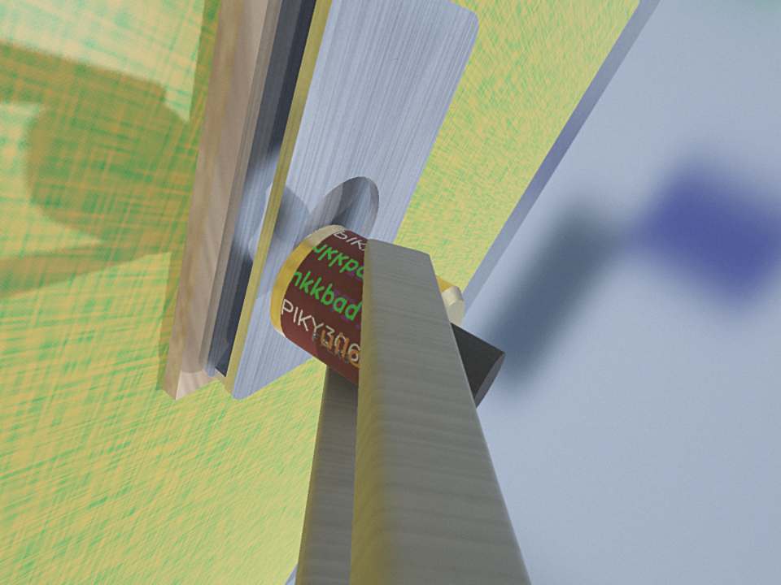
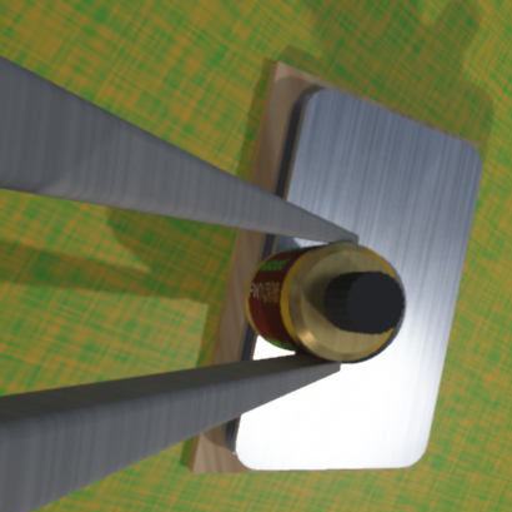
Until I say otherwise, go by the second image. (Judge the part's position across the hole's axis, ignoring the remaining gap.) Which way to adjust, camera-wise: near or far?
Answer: Far.
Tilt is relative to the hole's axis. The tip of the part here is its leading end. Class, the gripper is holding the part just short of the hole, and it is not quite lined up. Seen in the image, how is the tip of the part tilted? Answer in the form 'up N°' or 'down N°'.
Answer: down 6°
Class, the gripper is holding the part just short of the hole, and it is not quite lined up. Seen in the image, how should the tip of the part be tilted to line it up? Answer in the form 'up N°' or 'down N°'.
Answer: up 6°
